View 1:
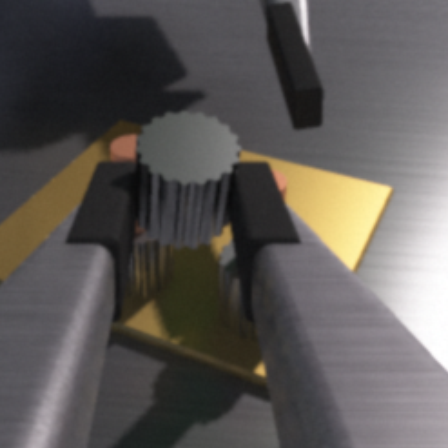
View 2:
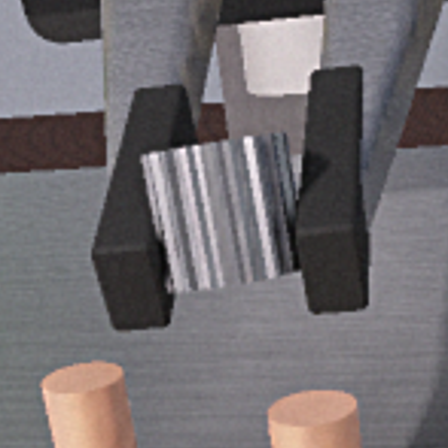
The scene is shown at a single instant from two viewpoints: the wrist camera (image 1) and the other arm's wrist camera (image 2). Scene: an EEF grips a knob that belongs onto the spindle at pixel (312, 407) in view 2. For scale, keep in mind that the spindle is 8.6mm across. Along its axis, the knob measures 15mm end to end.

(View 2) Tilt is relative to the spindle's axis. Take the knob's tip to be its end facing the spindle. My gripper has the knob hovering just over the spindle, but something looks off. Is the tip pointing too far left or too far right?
Too far right.
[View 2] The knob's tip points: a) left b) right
b
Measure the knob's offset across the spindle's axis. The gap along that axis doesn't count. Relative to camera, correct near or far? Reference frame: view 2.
Near
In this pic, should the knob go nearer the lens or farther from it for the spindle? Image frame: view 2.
Nearer
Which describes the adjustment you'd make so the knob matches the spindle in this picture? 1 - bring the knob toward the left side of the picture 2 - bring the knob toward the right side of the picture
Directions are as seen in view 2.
2
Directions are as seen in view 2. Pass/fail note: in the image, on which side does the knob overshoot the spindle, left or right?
Left
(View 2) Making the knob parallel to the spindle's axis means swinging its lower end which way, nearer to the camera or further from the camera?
further
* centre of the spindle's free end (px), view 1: (131, 145)
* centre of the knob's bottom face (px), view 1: (182, 210)
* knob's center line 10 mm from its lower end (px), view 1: (186, 168)
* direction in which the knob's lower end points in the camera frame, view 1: [-0.06, 0.69, 0.72]
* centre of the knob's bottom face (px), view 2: (238, 278)
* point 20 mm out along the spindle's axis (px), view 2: (285, 203)
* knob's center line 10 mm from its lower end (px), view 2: (221, 189)
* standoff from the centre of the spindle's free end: 4 mm
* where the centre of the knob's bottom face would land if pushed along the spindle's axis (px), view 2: (243, 315)
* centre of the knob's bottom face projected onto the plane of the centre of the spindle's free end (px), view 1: (182, 231)
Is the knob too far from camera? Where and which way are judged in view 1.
No
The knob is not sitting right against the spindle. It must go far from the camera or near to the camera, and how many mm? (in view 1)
Far from the camera, by 29 mm.
